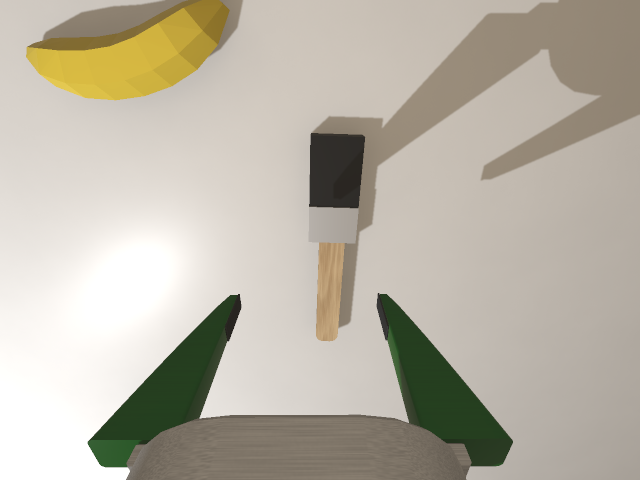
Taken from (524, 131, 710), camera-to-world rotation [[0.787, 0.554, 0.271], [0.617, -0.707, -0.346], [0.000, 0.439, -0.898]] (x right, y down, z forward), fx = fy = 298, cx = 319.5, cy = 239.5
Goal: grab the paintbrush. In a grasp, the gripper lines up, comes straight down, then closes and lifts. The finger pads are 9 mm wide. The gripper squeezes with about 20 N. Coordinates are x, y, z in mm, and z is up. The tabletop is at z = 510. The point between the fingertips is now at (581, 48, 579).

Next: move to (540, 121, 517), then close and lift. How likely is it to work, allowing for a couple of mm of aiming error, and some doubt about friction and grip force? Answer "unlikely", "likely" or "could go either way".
unlikely
